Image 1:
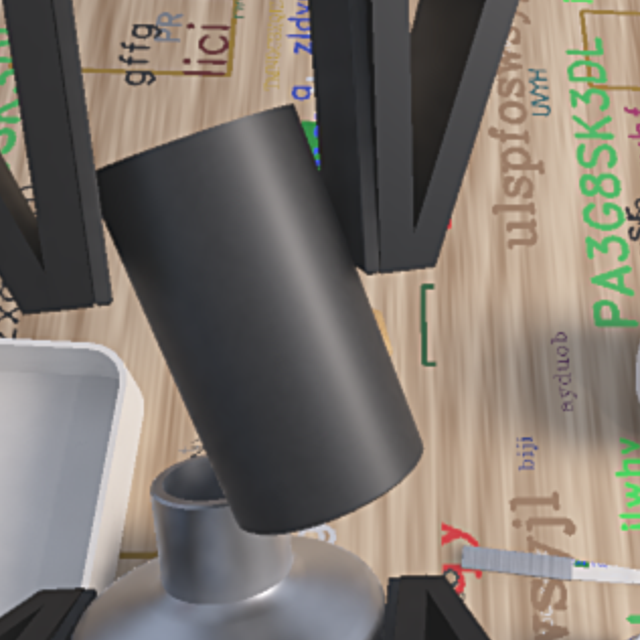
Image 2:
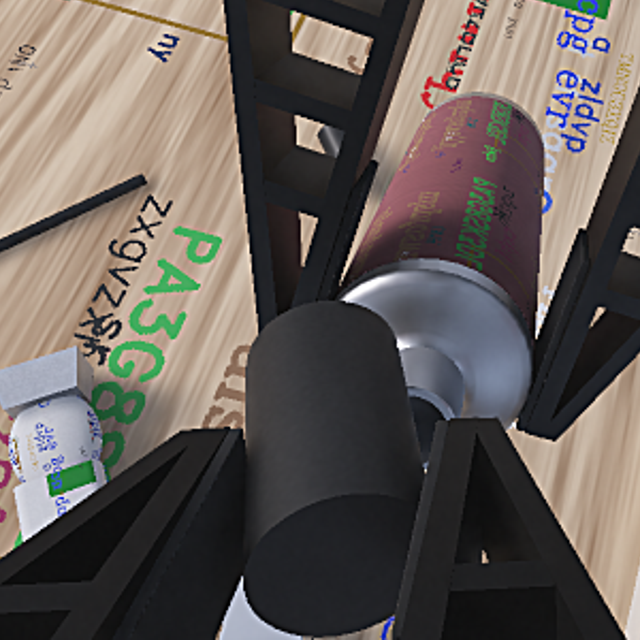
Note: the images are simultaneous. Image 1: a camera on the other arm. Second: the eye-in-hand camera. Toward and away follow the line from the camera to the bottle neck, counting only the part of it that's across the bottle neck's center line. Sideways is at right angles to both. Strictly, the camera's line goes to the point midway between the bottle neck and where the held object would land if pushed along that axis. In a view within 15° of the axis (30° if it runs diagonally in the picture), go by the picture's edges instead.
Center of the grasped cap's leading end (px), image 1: (332, 483)
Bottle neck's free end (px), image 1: (218, 476)
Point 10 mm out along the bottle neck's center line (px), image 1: (206, 368)
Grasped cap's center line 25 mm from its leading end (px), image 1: (210, 185)
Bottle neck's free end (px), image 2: (406, 431)
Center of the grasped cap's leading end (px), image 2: (324, 360)
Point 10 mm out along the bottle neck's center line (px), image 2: (391, 486)
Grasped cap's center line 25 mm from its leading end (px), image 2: (341, 535)
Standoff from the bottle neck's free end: 2.4 mm
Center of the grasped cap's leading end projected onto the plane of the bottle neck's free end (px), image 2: (329, 349)
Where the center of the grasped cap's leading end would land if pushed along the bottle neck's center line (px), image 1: (334, 510)

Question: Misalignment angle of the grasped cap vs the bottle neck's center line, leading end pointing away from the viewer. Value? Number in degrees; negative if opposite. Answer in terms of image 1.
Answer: -6

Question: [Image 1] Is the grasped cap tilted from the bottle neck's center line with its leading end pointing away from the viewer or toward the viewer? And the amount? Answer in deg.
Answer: Toward, 6°

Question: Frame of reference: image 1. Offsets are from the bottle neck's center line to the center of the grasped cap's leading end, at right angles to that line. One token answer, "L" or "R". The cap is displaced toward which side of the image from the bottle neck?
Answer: R

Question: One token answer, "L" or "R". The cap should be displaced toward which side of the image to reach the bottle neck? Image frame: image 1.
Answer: L

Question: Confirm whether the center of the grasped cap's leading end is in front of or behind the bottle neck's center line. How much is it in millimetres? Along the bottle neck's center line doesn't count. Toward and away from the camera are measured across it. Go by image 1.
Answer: In front, 9.4 mm

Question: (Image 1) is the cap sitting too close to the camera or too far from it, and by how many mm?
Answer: too close to the camera, 9.4 mm

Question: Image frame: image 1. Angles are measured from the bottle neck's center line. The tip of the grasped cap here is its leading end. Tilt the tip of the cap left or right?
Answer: Left

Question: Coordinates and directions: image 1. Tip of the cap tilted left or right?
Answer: Right
